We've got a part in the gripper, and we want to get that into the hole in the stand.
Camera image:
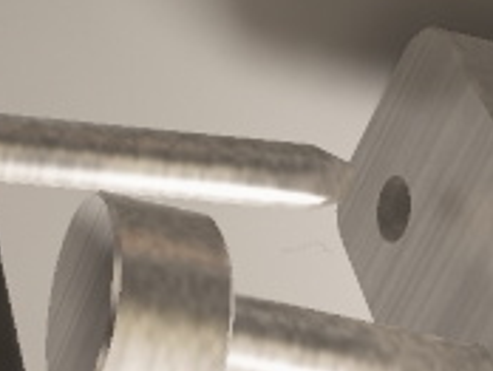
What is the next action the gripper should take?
Tilt the part's back end 7° toward the top of the picture and 5° toward the viewer, pivoting on its tip. Move the part 1.7 mm toward the bottom of the picture and 0.6 mm away from the viewer. Then slide it straight in.
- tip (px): (347, 180)
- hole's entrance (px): (393, 208)
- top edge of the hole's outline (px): (397, 175)
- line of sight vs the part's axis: 69°
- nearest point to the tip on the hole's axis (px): (342, 197)
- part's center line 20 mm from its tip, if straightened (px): (171, 139)
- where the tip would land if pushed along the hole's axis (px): (398, 192)
